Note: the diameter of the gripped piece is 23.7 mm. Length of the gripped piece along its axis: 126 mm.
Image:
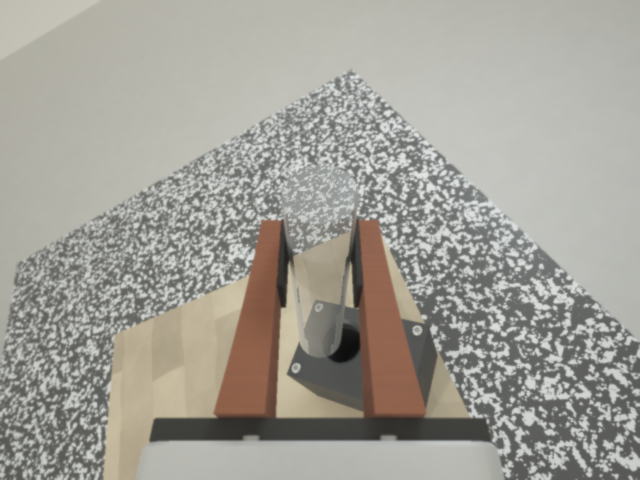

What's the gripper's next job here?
Tilt the gripped piece's tail end 19° left, pivoting on its tip. Shift the gripped piece 4.9 mm right and 6.0 mm up in the image. Then slide it straight in.
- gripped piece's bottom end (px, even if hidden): [320, 337]
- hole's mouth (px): [340, 341]
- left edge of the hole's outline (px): [321, 343]
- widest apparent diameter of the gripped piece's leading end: 37 px
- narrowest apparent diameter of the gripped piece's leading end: 36 px
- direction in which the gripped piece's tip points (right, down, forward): [0.00, 0.56, 0.83]
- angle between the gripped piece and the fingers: 90°
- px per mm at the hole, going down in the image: 1.5
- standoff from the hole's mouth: 25.8 mm
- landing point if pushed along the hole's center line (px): [333, 351]
